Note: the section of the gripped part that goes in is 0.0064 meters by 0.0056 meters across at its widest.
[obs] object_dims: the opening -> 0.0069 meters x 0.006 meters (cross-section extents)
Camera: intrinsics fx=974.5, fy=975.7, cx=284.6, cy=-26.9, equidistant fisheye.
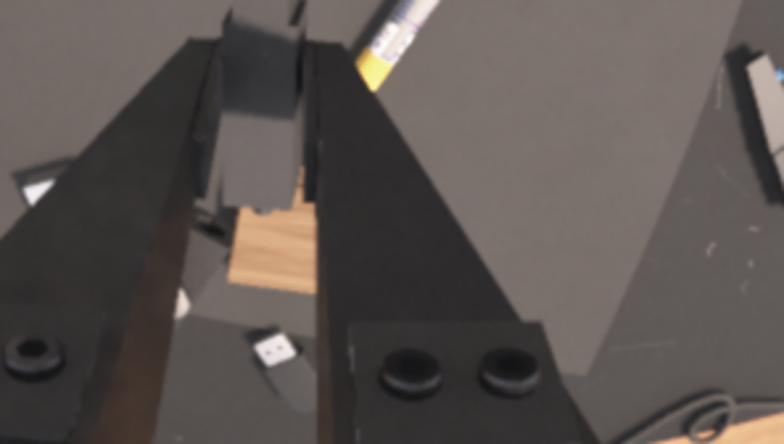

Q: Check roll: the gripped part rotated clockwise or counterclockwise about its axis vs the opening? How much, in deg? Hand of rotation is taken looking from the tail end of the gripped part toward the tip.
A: Unclear from this view: somewhere between 29.0° clockwise and 8.0° counterclockwise. A closer look or another angle would help.

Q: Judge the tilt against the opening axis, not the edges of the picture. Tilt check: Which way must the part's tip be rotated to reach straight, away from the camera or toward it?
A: The tip must be rotated 10.9° toward the camera.

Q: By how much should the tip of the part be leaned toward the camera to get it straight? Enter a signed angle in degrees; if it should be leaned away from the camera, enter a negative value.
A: 10.9°
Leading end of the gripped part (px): (263, 211)

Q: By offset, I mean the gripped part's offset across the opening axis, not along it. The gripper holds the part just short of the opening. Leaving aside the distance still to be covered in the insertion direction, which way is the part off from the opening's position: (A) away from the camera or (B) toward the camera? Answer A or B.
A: B

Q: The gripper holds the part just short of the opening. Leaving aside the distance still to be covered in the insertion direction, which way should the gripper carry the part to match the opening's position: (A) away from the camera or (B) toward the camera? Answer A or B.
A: A

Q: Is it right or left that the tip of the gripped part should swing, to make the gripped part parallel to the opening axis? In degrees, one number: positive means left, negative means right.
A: 27.9
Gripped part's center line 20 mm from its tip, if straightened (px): (318, 128)
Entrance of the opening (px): (211, 226)

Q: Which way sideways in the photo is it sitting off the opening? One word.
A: right

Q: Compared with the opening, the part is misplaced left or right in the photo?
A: Right
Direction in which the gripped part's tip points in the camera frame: [-0.02, 0.96, 0.28]
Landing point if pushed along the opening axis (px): (233, 255)
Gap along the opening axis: 11.2 mm
